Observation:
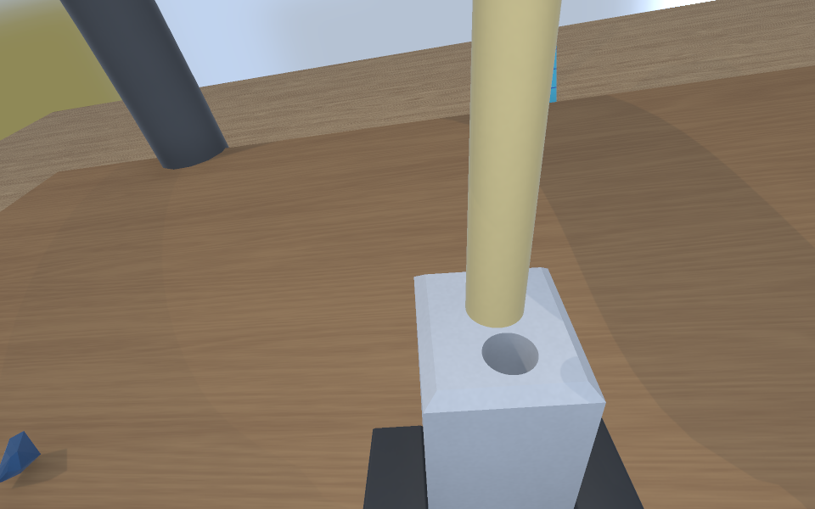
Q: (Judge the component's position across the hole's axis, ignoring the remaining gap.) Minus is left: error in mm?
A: -2.6 mm
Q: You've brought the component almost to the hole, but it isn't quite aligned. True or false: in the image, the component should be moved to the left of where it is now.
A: False
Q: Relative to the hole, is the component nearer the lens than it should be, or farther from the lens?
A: Nearer
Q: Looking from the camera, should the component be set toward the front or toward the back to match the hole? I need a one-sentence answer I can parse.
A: It should be set toward the back.
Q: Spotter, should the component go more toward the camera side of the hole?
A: No
